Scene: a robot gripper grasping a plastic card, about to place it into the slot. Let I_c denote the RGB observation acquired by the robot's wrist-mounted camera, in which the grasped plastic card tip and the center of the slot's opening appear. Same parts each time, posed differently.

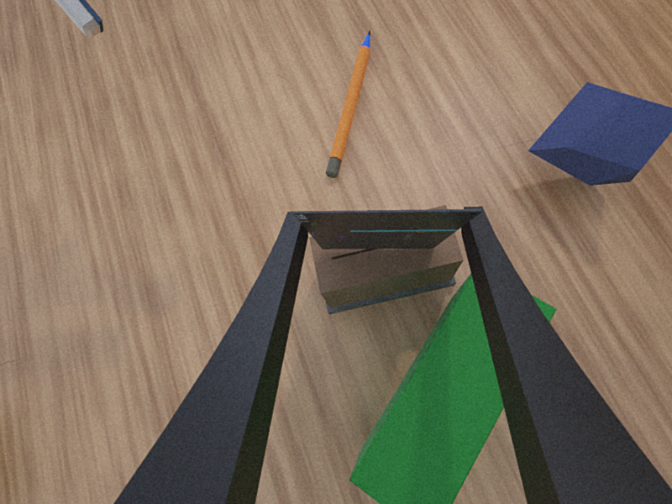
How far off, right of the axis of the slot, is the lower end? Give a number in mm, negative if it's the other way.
-4.1

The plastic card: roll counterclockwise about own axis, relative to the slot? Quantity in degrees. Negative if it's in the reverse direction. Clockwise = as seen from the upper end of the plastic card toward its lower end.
-13
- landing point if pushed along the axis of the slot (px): (377, 248)

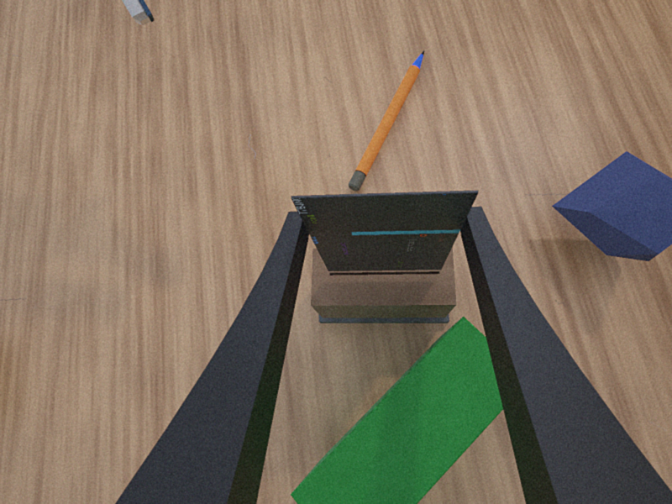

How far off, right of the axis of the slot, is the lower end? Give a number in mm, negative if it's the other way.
0.0

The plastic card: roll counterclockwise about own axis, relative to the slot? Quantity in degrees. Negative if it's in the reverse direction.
0
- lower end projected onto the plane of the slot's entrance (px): (384, 273)

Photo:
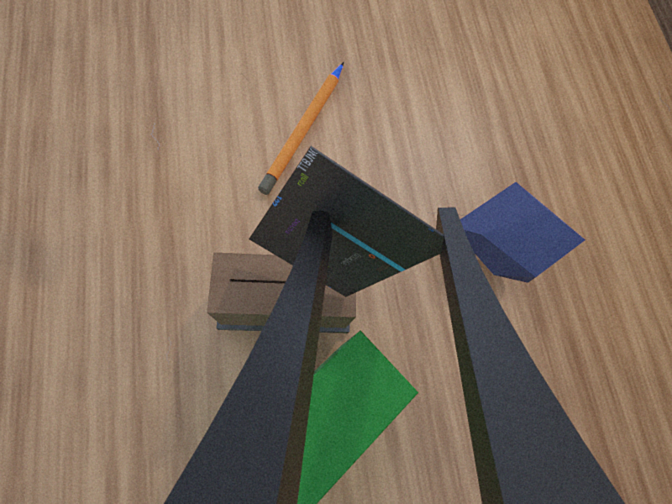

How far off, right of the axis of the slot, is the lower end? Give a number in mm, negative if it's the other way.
5.5

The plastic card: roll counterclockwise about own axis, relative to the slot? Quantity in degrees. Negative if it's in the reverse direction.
-25
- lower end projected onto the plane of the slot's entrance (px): (298, 272)

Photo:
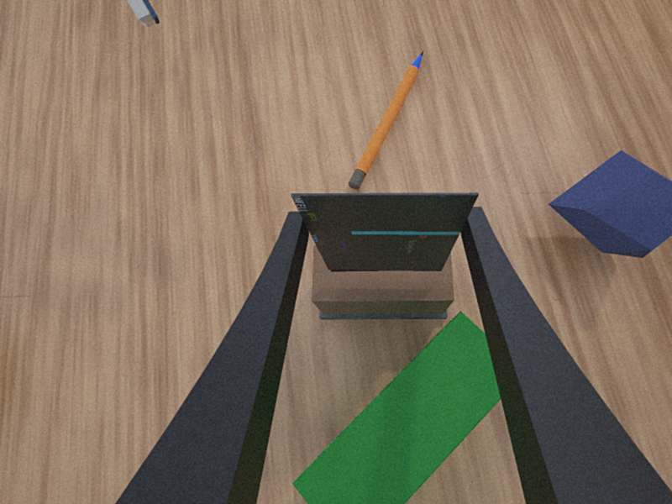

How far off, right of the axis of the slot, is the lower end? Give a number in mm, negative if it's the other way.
0.3

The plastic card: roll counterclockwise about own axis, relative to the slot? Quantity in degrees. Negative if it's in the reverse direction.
-2
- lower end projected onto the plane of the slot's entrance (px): (384, 275)

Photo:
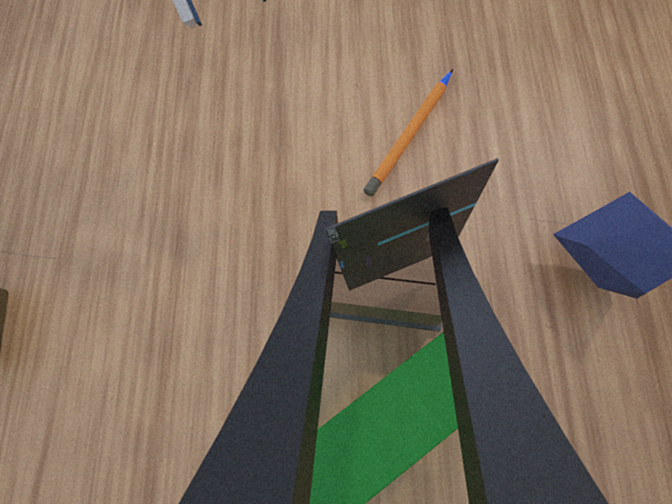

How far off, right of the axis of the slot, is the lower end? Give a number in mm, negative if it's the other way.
8.3

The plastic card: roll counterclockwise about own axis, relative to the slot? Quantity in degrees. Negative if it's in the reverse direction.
30
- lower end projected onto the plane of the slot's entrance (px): (399, 279)

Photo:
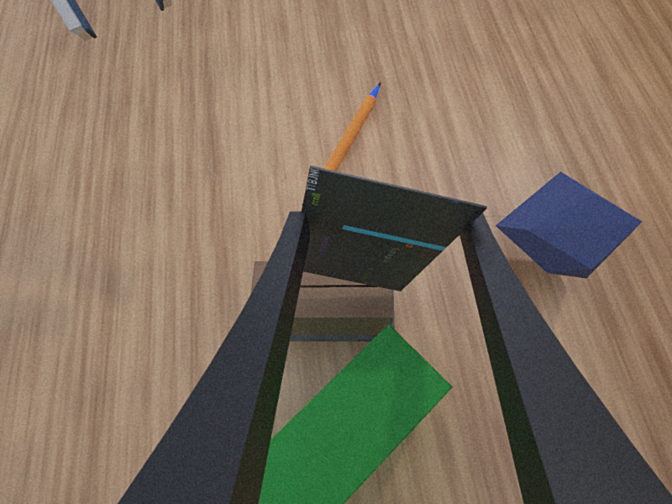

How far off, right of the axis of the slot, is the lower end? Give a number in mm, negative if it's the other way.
11.8

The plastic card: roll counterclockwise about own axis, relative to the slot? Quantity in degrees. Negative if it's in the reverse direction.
-7
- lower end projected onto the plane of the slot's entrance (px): (347, 285)

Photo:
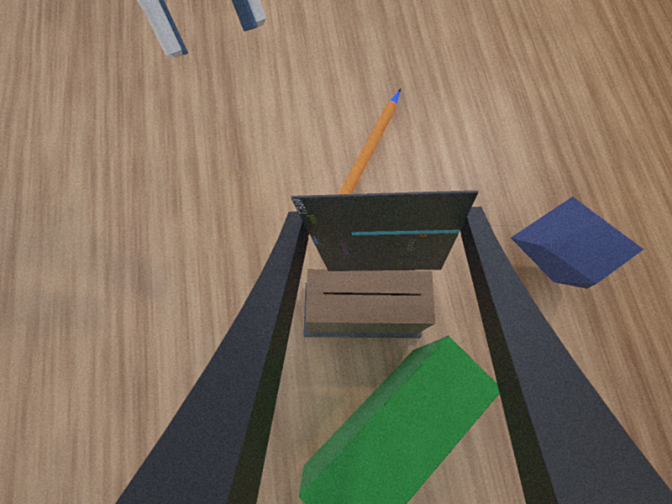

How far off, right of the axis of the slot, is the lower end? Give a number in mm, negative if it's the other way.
1.5

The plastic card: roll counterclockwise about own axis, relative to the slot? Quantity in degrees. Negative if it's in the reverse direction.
-1
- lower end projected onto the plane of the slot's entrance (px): (375, 285)
